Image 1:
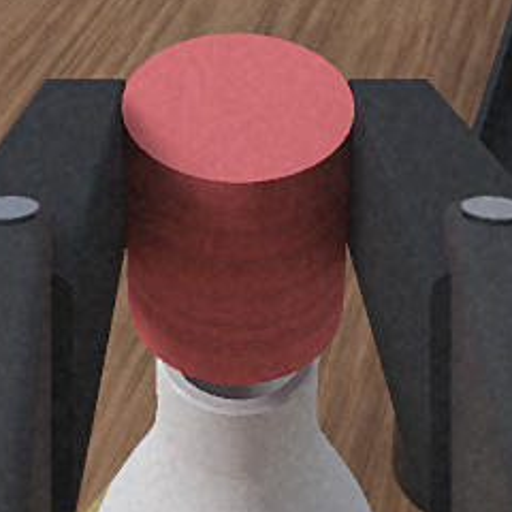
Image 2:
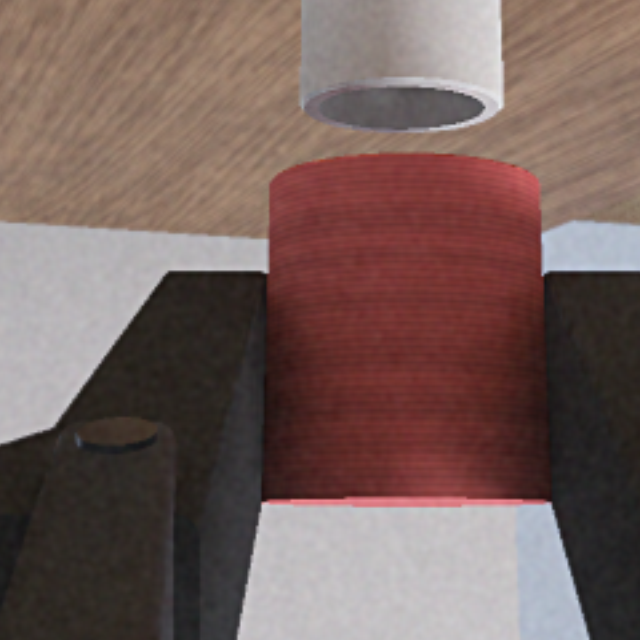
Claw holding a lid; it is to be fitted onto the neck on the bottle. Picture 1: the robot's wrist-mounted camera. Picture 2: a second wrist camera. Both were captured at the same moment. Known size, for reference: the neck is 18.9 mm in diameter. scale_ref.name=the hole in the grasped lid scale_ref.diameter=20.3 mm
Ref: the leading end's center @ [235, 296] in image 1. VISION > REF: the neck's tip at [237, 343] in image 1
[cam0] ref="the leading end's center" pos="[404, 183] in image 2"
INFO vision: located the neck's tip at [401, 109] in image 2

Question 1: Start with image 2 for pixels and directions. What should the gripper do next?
It's lined up and straight, so guide it straight on.
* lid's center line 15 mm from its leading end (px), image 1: [236, 193]
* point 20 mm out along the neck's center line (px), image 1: [238, 208]
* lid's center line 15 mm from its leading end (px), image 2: [405, 352]
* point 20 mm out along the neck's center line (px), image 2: [403, 330]
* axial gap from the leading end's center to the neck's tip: 6.9 mm
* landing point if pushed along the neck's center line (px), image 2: [403, 109]
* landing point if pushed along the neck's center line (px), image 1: [235, 341]
